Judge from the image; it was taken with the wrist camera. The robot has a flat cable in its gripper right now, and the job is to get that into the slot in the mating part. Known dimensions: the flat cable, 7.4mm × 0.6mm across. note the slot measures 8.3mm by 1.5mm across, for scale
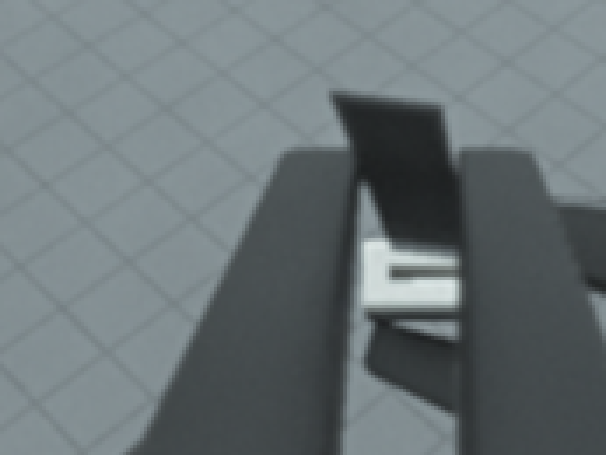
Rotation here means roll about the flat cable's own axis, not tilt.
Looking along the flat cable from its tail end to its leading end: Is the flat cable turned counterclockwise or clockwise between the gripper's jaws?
Clockwise
